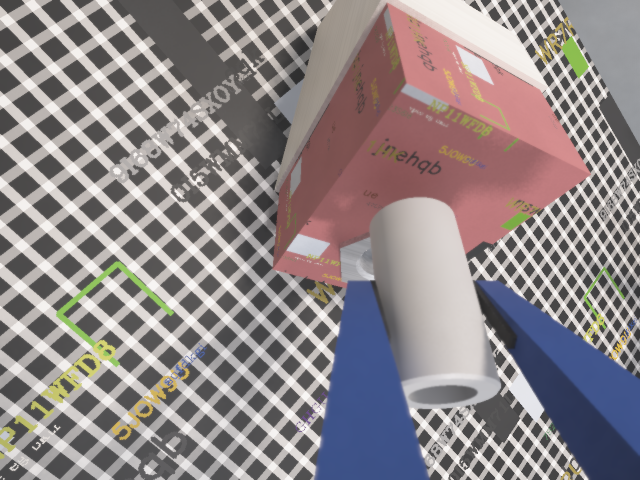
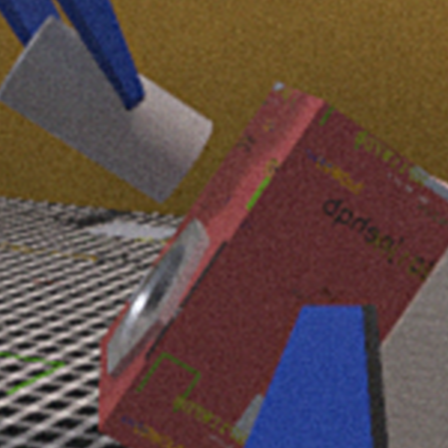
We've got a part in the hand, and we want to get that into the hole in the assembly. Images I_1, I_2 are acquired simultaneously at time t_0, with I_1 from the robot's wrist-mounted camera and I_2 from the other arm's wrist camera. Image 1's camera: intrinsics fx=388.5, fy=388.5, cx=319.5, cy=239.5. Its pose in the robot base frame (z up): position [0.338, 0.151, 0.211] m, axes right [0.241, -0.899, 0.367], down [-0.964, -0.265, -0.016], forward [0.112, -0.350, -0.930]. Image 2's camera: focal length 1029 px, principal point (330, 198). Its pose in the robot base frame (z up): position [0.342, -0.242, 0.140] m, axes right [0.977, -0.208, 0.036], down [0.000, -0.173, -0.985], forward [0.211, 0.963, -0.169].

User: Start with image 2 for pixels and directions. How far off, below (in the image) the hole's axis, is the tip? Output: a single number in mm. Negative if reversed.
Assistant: -38
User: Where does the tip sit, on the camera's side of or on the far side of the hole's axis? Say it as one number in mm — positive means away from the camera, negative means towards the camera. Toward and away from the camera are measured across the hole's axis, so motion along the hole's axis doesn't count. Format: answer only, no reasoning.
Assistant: +14
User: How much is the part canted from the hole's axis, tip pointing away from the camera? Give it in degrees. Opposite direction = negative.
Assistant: 0.0
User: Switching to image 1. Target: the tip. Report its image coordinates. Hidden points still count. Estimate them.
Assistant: (411, 226)
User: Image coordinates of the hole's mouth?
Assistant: (393, 264)
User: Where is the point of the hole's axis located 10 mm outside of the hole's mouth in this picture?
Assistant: (395, 283)
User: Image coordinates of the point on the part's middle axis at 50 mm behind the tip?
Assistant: (437, 368)
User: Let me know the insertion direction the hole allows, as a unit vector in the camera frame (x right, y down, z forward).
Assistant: [0.00, -0.80, 0.60]
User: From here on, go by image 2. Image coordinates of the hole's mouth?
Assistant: (152, 293)
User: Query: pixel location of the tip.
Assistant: (185, 162)
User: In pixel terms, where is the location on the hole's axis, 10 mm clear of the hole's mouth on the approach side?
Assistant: (123, 275)
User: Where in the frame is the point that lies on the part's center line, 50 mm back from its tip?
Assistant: (44, 69)
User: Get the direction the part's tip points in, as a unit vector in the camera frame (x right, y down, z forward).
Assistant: [0.80, 0.54, 0.27]
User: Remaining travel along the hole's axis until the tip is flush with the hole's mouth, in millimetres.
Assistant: 11 mm
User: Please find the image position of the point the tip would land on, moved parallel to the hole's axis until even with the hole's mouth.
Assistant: (215, 182)
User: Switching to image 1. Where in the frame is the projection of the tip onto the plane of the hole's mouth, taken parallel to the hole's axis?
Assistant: (407, 202)
